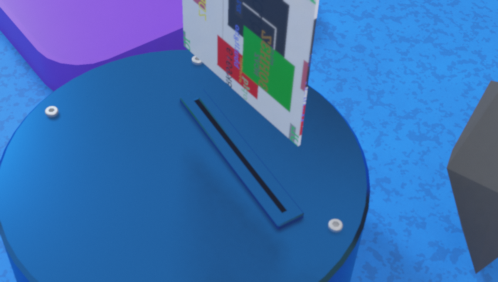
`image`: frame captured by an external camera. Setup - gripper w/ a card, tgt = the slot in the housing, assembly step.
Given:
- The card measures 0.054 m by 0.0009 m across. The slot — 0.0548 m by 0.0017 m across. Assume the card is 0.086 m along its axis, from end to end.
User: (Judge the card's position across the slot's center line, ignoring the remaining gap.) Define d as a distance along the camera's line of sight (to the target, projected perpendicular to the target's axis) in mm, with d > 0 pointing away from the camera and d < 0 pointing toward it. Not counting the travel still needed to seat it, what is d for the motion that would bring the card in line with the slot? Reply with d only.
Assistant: -2

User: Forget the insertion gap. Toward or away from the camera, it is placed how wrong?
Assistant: Too far away from the camera

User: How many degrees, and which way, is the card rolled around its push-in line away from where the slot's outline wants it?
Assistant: 8° counterclockwise.

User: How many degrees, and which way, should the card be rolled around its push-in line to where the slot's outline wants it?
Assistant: 8° clockwise.
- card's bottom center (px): (238, 92)
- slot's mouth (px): (237, 151)
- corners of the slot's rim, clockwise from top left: (195, 100), (199, 99), (285, 208), (281, 210)
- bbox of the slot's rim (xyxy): [195, 99, 285, 210]
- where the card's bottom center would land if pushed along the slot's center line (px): (236, 146)
